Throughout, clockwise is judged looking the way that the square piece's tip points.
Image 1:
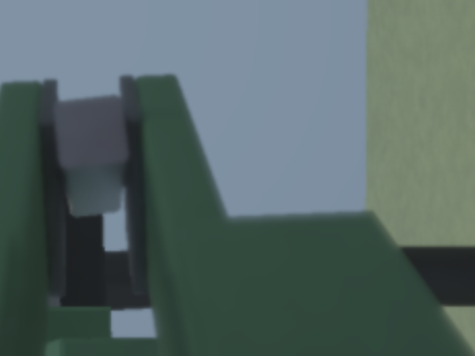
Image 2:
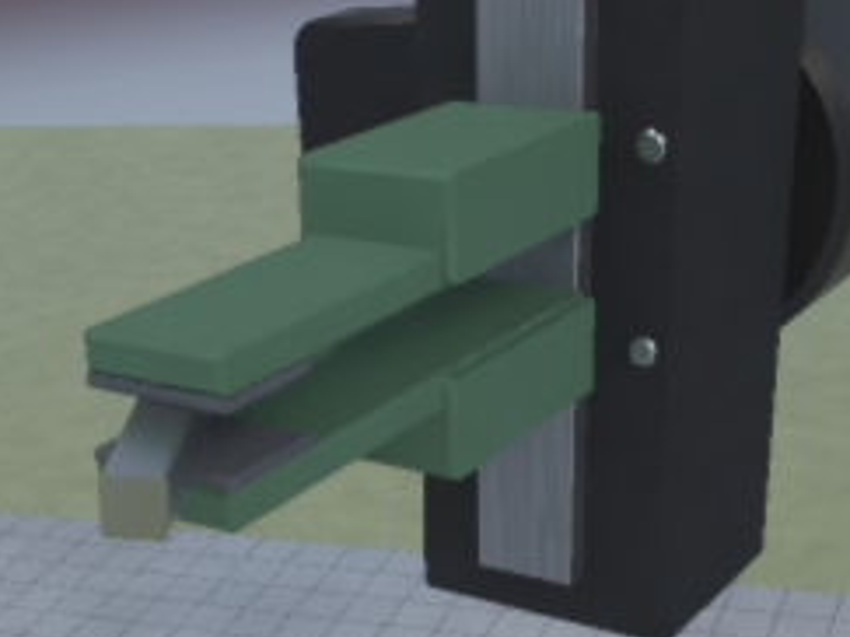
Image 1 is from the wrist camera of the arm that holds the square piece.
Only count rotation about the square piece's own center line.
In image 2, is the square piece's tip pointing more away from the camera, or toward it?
toward
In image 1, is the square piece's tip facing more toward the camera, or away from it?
away
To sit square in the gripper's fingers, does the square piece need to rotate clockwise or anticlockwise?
clockwise
